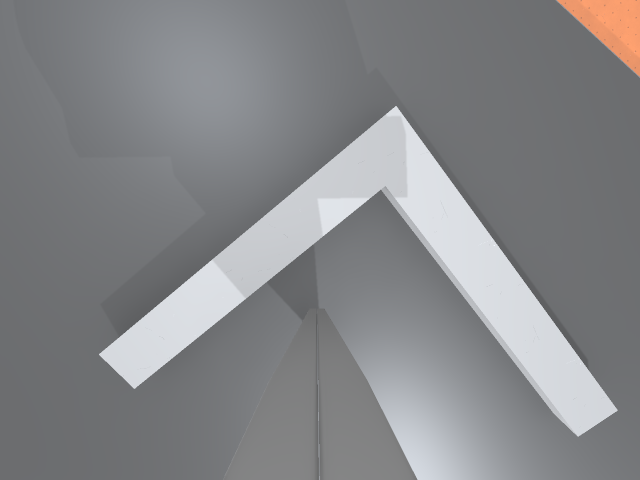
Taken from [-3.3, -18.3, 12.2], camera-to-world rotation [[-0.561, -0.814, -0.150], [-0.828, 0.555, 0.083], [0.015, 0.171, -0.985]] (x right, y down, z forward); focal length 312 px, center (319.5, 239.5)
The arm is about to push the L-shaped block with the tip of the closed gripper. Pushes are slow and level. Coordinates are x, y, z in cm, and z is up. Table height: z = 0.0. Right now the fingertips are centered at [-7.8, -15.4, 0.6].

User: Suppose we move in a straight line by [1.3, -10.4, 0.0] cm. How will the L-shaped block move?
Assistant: It slides along with almost no turn.

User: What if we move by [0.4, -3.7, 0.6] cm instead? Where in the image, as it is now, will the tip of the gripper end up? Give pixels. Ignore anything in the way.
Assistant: [395, 268]
